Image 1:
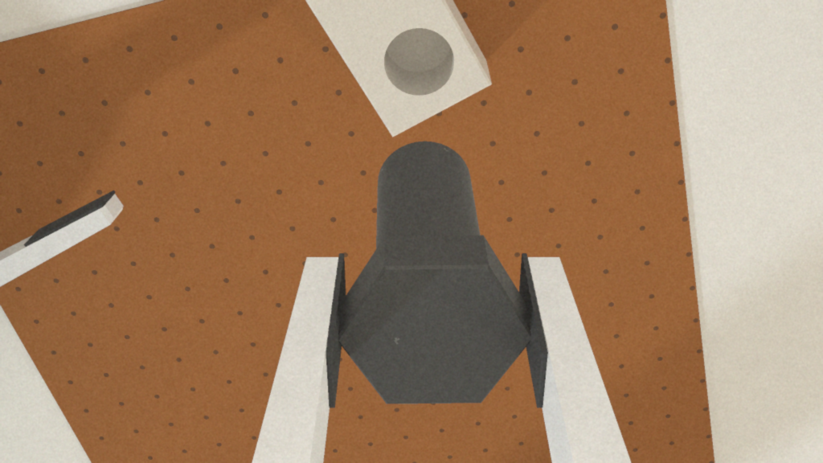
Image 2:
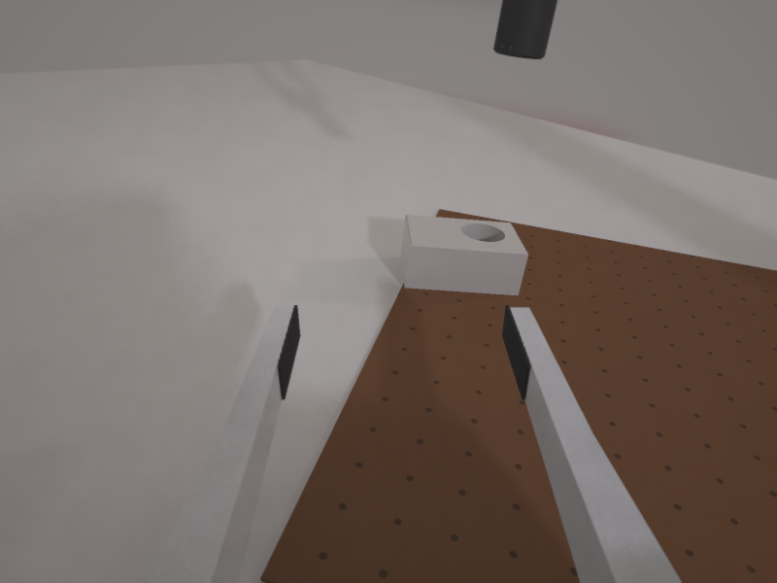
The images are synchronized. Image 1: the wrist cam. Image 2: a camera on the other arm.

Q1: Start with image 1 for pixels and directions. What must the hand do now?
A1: It's lined up and straight, so slide it straight in.
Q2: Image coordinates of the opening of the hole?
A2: (419, 62)
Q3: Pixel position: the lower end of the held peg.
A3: (424, 181)
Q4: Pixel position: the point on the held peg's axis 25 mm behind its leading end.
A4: (427, 233)
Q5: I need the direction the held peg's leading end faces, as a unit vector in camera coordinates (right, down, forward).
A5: [-0.02, -0.51, 0.86]
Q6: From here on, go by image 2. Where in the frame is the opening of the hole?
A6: (483, 232)
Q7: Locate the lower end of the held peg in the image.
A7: (518, 55)
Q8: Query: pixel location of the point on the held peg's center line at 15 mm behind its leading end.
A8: (526, 18)
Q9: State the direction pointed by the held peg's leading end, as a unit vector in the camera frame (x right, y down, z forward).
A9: [-0.11, 0.87, 0.49]
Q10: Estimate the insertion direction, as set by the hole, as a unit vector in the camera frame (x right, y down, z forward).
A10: [-0.10, 0.86, 0.50]
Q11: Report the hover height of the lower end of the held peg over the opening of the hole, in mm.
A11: 86.9
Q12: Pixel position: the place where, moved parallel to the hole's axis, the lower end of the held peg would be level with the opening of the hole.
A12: (483, 232)
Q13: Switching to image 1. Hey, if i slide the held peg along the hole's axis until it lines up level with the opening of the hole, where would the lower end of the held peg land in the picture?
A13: (418, 62)
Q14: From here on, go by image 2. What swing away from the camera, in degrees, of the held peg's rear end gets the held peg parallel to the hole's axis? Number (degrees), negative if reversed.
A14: -1
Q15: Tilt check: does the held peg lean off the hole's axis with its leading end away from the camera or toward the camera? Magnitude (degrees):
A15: 1 degree toward
